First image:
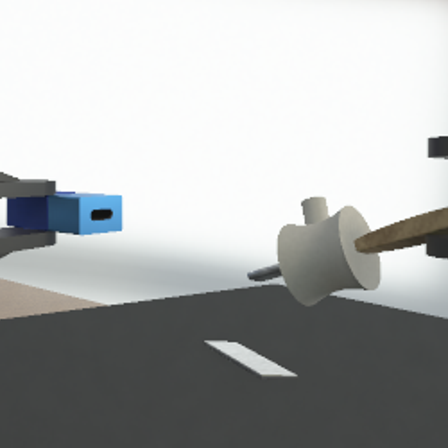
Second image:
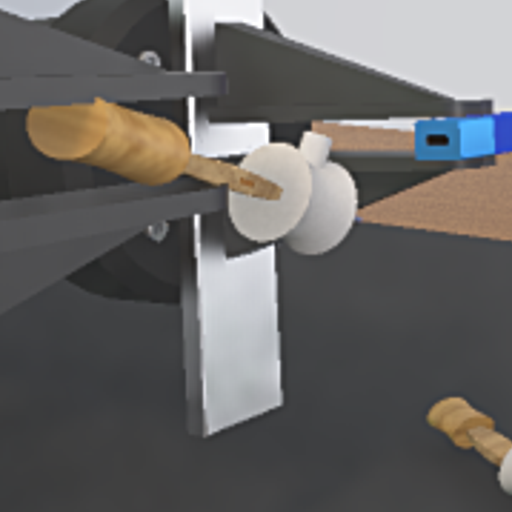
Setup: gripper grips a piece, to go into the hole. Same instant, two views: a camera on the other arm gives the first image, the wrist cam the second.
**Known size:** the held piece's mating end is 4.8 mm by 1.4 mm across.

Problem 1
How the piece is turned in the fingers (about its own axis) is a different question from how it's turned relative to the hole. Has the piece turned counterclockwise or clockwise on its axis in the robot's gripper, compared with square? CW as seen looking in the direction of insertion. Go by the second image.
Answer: clockwise
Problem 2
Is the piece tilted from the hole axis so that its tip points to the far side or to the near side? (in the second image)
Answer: far side
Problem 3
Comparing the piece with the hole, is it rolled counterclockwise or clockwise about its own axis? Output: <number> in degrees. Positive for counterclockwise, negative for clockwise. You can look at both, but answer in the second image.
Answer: -12
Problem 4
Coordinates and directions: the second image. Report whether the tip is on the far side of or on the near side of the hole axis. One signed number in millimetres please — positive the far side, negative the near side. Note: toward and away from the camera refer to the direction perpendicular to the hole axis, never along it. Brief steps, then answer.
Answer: The second image: tip at (349, 218), hole at (437, 140)
The first image: tip at (254, 277), hole at (101, 214)
Let g be the gap along the axis, d the offset away from the second image's camera, and s the offset downward in the second image
s ≈ 10.0 mm
In the second image it looks 14.2 mm out along the axis: 0.64 g + 0.77 d - 0.03 s = 14.2
In the first image it looks 26.0 mm out along the axis: 0.64 g - 0.74 d + 0.21 s = 26.0
Solving: g = 30.1 mm, d = -6.2 mm
So: -6.2
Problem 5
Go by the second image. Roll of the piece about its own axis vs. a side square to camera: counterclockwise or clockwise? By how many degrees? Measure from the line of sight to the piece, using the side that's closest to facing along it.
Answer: Can't tell exactly from this view: probably between 11° clockwise and 21° counterclockwise. I'd look again from closer, or from another side.
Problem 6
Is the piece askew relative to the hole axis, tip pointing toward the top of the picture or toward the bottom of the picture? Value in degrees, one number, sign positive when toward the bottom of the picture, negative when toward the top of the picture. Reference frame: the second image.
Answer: 18
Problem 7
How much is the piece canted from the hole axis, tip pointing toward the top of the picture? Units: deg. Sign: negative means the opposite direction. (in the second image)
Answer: -18
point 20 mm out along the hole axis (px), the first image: (178, 221)
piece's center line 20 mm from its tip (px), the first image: (365, 245)
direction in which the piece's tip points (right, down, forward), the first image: [-0.80, 0.33, 0.50]
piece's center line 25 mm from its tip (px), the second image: (241, 181)
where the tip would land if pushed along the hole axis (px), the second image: (474, 193)
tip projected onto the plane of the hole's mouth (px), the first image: (132, 258)
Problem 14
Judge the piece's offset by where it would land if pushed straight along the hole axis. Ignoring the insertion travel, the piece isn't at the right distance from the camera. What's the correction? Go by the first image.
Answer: Bring it closer to the camera.
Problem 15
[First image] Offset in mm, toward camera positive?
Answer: -9.1 mm
